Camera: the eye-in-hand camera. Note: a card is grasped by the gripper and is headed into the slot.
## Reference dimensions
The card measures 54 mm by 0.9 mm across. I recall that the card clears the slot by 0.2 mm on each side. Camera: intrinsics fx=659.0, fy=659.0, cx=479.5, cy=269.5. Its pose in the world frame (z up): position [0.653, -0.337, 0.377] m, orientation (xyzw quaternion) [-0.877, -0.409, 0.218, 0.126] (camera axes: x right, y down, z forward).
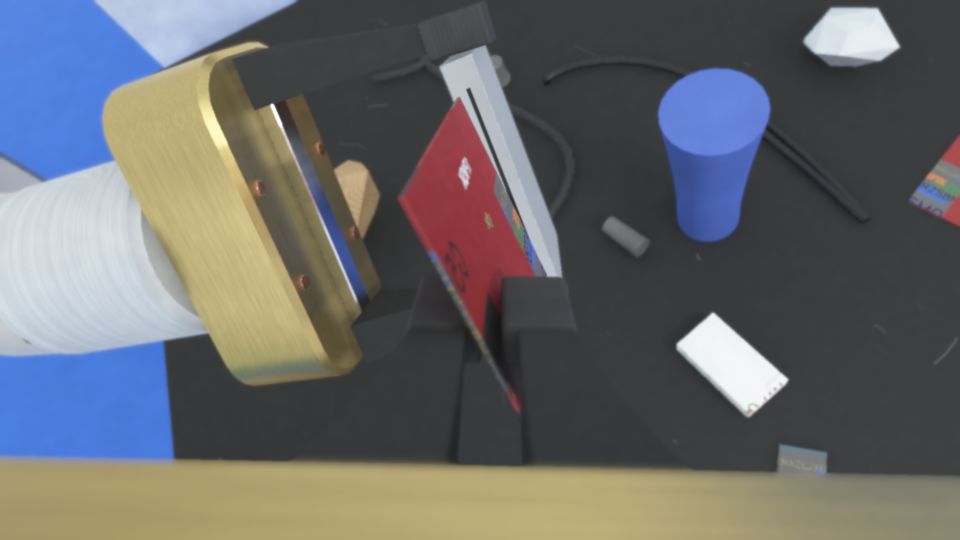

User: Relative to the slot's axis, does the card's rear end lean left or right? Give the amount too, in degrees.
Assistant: 0°
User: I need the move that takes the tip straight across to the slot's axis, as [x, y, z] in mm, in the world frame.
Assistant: [0.0, 0.0, 0.0]
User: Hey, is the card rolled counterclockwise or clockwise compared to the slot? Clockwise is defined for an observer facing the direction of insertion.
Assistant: counterclockwise
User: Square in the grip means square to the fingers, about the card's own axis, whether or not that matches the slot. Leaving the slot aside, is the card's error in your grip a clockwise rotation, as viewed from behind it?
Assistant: No
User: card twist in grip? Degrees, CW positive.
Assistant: -27°
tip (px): [504, 190]
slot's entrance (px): [504, 181]
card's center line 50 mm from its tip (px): [497, 263]
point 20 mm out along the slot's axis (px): [502, 203]
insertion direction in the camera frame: [0.06, -0.40, 0.92]
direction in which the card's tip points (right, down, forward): [0.06, -0.40, 0.92]
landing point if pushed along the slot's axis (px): [505, 181]
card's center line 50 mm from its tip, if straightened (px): [496, 263]
